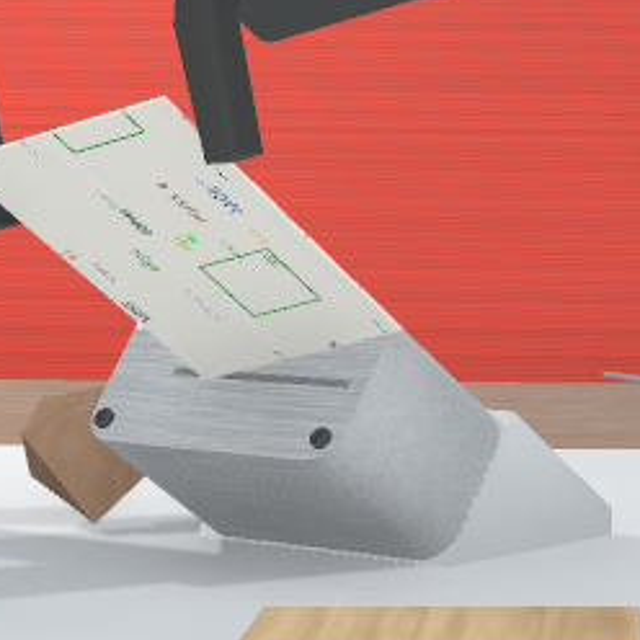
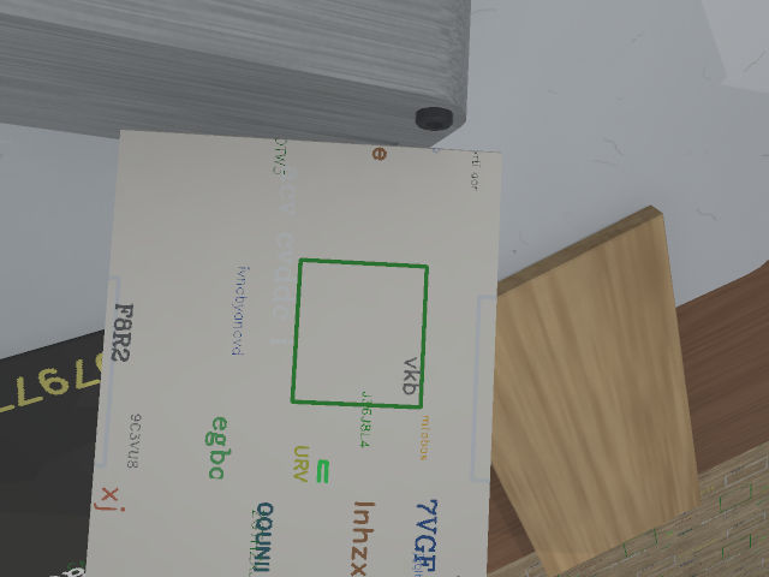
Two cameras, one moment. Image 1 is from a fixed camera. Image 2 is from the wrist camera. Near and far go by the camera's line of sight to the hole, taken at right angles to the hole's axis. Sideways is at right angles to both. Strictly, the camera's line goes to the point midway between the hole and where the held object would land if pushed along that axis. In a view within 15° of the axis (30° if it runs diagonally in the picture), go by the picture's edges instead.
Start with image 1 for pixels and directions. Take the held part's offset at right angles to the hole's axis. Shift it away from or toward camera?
Away
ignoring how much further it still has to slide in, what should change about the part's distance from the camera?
make it farther
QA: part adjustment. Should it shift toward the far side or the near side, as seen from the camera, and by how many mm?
Far side, 9 mm
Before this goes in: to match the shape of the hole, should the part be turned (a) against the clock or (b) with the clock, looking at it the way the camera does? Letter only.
b
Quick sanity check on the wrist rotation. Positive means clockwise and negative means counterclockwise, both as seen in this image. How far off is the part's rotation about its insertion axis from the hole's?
-17°
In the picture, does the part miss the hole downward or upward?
It misses upward in the picture.
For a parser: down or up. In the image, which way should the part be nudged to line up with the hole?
down
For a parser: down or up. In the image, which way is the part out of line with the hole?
up
